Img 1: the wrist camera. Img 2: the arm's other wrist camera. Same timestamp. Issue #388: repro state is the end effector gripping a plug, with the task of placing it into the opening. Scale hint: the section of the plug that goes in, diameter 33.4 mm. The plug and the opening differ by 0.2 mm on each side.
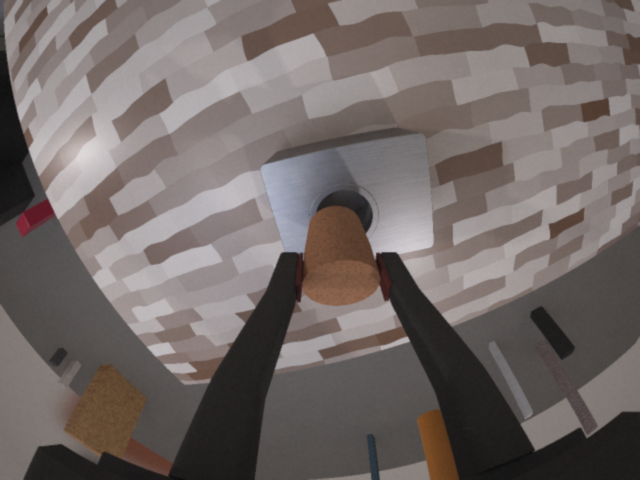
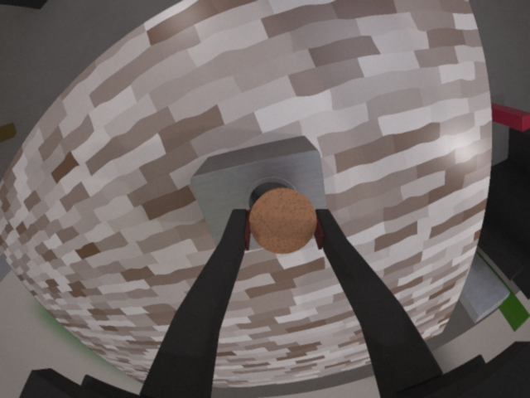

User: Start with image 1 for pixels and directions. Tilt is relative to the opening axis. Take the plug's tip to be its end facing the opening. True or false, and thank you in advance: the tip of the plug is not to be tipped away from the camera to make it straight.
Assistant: False

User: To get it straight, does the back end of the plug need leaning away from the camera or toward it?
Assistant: Toward the camera

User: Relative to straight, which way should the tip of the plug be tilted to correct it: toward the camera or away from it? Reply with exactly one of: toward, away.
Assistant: away

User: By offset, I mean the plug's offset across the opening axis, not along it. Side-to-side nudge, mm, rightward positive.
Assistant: 6.2 mm

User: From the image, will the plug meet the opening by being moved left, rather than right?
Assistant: No

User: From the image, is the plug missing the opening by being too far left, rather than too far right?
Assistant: Yes
